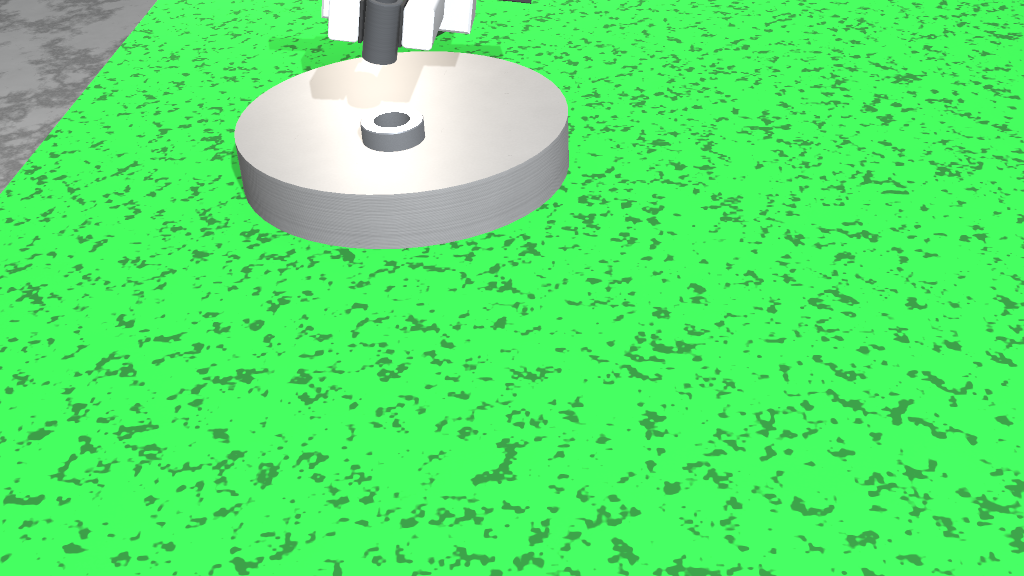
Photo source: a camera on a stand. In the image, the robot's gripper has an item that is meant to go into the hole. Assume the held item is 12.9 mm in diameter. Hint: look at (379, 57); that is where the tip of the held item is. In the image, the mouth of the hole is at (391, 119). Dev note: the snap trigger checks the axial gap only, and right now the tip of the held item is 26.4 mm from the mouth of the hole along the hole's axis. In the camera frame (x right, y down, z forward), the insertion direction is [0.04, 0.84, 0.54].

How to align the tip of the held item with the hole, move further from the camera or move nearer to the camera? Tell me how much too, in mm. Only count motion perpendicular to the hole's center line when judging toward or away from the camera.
2.2 mm further
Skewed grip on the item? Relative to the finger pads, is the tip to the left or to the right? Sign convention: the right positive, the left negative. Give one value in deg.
-3
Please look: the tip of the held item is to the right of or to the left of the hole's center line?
Left
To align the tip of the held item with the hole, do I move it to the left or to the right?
Right
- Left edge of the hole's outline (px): (373, 121)
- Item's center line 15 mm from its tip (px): (383, 19)
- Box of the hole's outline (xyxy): [373, 111, 410, 127]
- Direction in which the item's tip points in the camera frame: [-0.15, 0.82, 0.55]
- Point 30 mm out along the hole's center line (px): (384, 45)
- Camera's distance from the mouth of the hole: 47.5 cm
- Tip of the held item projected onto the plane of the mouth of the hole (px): (386, 122)
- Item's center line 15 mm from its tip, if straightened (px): (375, 18)
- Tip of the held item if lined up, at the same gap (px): (385, 54)
